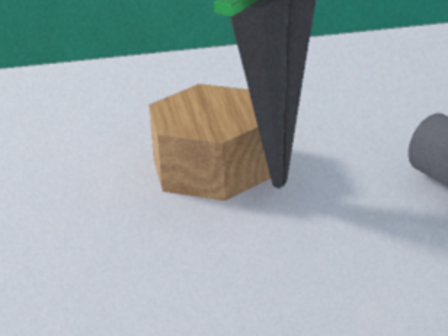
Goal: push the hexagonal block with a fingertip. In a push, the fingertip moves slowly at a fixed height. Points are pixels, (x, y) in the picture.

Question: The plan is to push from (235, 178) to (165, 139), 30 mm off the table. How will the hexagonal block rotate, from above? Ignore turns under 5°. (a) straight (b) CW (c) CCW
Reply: b

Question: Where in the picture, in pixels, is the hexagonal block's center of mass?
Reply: (211, 140)

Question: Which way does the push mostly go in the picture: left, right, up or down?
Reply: left
